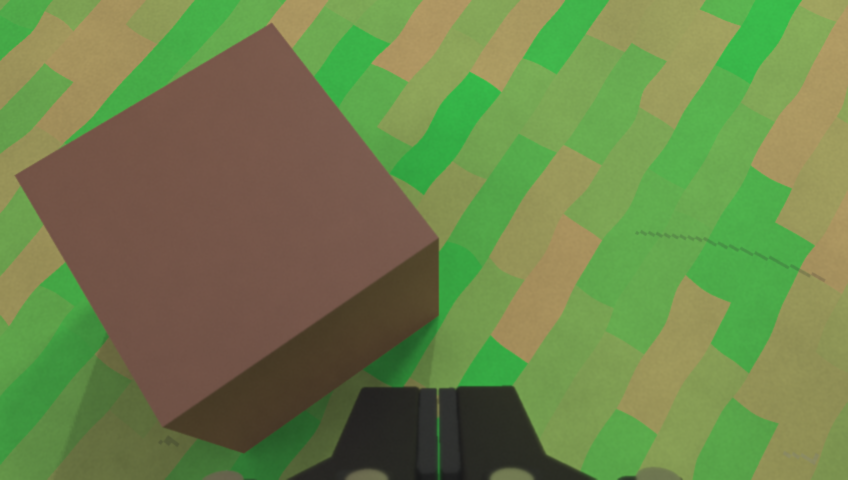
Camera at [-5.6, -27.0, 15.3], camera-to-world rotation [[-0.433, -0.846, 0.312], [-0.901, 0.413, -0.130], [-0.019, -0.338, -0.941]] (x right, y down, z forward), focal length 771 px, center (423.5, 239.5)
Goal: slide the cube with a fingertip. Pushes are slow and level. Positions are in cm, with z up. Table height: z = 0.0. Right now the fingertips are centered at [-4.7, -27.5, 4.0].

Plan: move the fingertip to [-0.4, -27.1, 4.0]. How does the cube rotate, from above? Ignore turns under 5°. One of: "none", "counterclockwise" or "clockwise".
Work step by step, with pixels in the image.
The push goes from [438, 442] to [302, 203].
In the image, it goes mostly up.
The center of mass is at [256, 255]. Projected to the push's height, it's at [233, 221].
The push's line passes right of the center of mass.
Pushing up, right of the center of mass, turns it counterclockwise.
Answer: counterclockwise
